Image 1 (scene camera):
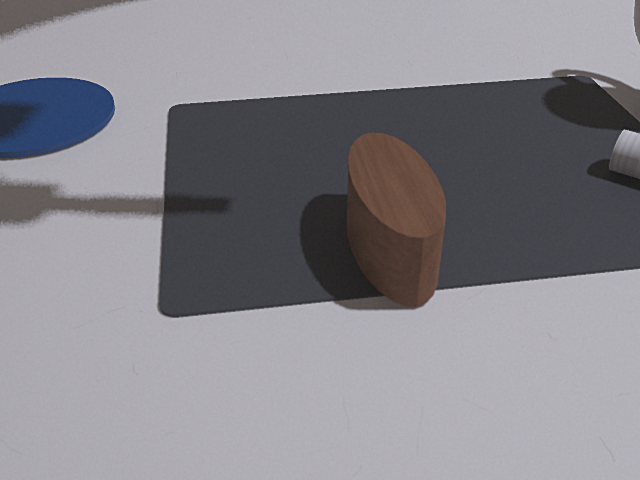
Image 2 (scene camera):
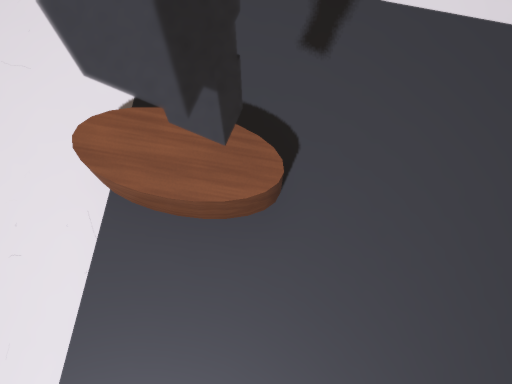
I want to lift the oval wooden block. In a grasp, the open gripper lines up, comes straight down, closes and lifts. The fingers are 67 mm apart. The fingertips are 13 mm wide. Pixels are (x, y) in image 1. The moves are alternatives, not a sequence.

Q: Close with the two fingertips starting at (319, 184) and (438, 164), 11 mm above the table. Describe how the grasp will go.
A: It slips out as the fingers close.

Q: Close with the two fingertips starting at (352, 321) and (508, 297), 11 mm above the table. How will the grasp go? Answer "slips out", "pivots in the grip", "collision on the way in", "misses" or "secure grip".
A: misses

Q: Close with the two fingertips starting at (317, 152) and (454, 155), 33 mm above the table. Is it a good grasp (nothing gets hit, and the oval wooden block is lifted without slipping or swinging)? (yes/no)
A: yes

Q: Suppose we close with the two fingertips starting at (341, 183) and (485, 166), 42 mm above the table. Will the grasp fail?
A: Yes

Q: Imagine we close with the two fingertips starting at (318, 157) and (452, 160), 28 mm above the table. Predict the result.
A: It's held firmly, and lifts cleanly.

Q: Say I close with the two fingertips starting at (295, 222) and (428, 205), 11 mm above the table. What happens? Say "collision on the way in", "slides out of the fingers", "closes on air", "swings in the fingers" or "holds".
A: holds
